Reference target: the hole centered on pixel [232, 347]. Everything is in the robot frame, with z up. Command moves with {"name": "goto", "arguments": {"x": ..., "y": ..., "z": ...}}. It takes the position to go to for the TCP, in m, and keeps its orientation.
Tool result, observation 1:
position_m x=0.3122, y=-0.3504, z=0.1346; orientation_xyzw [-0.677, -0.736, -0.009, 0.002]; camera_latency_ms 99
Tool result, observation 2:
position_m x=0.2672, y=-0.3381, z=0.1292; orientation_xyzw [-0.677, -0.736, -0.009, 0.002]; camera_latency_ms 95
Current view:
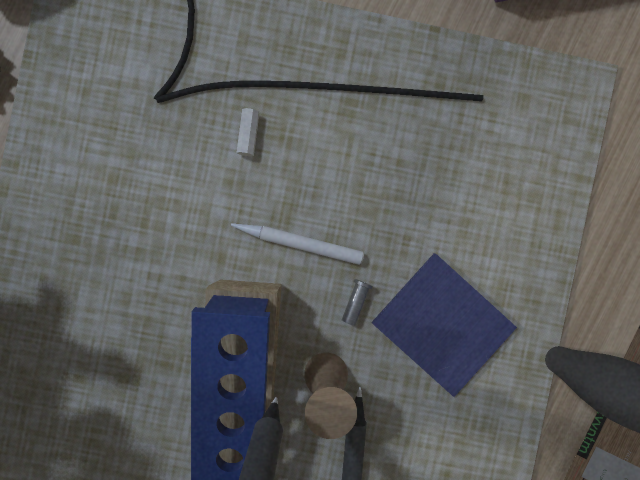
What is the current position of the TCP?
x=0.2672, y=-0.3381, z=0.1292
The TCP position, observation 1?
x=0.3122, y=-0.3504, z=0.1346
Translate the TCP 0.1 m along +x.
{"name": "goto", "arguments": {"x": 0.3672, "y": -0.3381, "z": 0.1292}}
